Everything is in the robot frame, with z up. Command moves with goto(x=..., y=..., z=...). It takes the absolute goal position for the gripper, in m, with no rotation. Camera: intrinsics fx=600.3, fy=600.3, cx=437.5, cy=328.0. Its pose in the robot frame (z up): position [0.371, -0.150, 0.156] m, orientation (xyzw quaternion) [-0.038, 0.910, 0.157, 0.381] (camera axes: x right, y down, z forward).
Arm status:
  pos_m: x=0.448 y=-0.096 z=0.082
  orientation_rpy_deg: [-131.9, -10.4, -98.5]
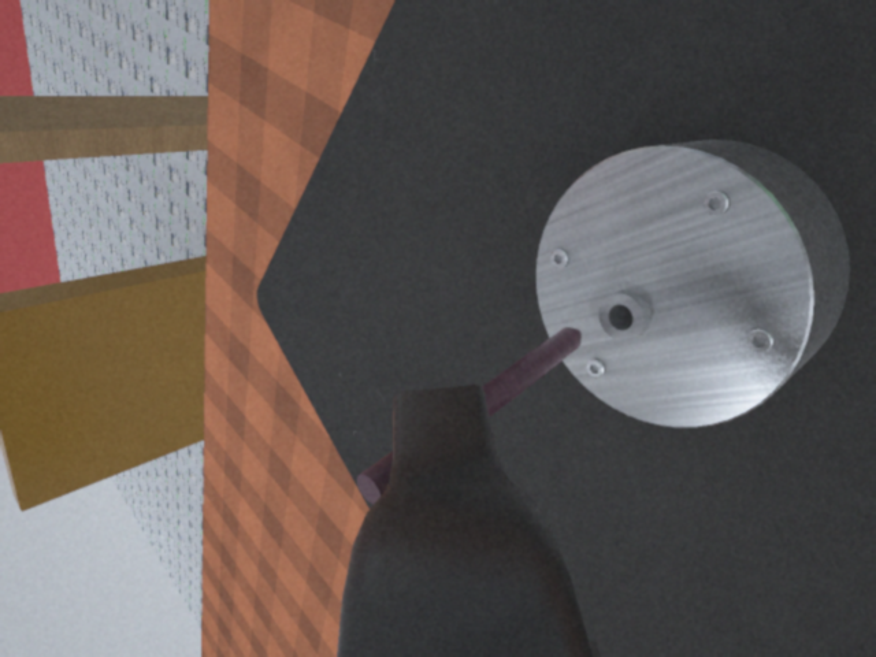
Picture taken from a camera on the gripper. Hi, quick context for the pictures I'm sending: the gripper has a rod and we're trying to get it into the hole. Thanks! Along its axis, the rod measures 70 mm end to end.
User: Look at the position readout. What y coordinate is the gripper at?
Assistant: -0.096 m
